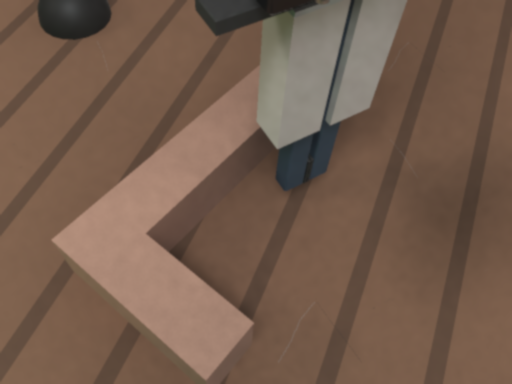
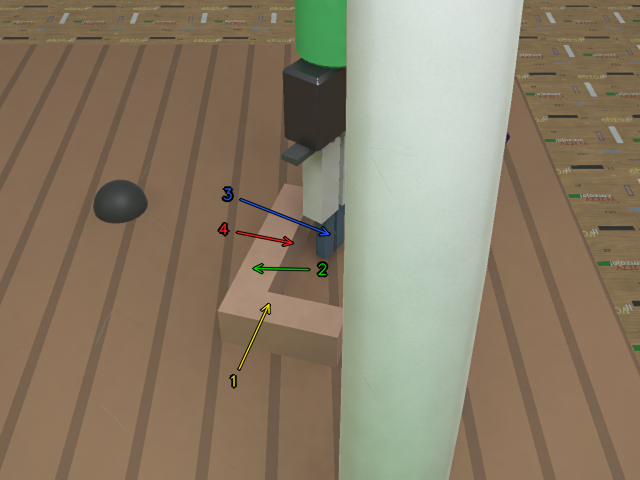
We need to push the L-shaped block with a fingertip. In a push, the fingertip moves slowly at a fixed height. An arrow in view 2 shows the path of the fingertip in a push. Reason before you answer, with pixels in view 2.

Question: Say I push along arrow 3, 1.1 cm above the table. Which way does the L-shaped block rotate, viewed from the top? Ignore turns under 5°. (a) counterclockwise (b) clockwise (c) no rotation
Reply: Center of mass: (279, 278)
Path: (240, 199) to (328, 234)
Looking along the push, its line passes 6.9 cm left of the center of mass.
Pushing on the left turns it clockwise.
Answer: b
